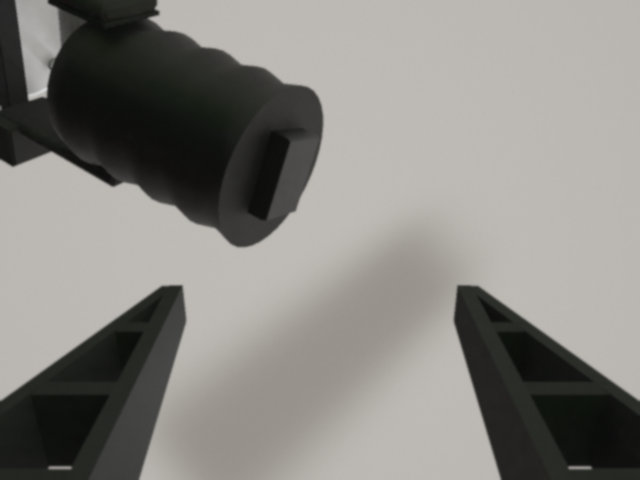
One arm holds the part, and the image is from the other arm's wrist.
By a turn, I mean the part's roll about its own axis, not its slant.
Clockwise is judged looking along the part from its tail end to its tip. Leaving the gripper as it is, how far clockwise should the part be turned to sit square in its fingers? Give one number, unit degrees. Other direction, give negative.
17

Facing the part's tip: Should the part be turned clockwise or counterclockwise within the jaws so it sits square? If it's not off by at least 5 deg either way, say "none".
Counterclockwise

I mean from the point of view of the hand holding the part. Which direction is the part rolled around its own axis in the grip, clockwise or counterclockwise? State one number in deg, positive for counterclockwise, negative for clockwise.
17

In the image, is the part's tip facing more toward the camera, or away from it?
Toward
